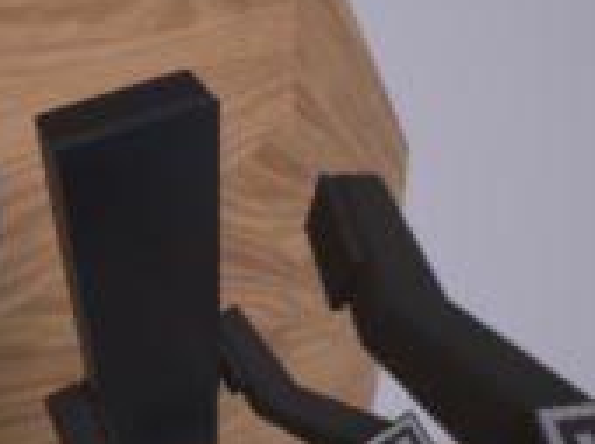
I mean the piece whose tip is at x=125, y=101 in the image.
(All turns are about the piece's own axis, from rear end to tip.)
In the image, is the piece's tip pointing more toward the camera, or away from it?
toward
